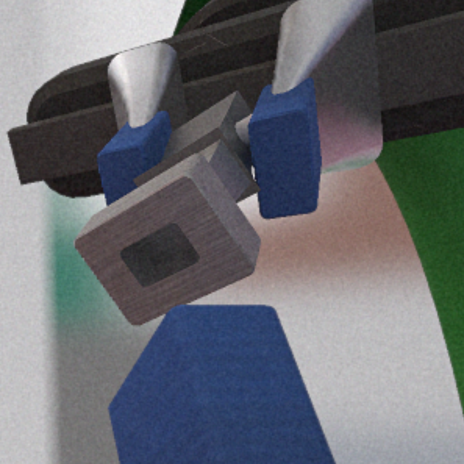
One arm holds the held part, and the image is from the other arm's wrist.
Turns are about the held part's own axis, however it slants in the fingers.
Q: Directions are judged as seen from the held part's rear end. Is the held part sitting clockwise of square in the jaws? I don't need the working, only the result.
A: Yes
